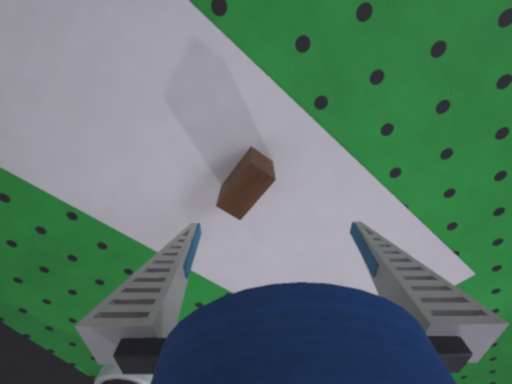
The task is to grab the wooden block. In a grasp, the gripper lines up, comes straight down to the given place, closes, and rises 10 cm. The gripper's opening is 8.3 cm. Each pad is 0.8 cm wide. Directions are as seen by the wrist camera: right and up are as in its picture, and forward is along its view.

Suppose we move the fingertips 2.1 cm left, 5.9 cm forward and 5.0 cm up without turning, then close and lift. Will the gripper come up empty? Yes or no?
Yes

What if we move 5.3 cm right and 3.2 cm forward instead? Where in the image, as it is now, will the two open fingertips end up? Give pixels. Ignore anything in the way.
[288, 221] and [409, 220]

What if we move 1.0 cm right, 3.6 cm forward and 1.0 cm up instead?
[226, 206] and [344, 205]

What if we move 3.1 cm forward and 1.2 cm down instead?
[211, 239] and [332, 238]

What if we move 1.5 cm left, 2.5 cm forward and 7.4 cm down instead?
[186, 334] and [312, 333]
